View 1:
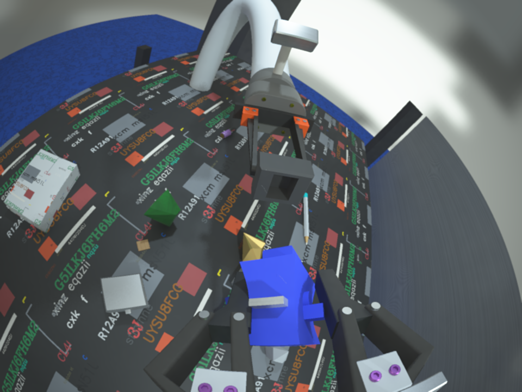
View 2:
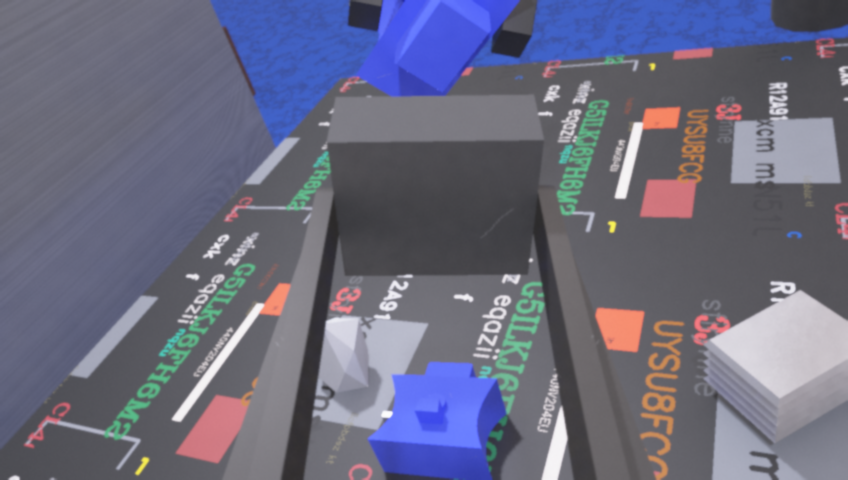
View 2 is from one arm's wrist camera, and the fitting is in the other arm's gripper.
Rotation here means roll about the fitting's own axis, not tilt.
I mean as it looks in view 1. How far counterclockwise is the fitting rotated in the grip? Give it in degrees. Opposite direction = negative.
+23

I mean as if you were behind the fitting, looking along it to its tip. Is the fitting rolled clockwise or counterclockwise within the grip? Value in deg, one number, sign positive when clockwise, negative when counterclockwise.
-23
